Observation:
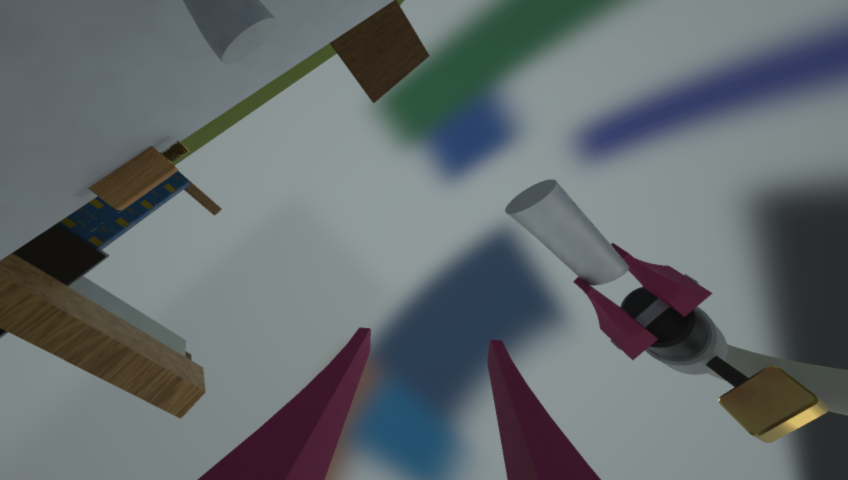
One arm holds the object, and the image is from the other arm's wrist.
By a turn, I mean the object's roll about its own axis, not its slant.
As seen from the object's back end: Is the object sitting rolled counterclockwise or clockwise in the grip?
counterclockwise
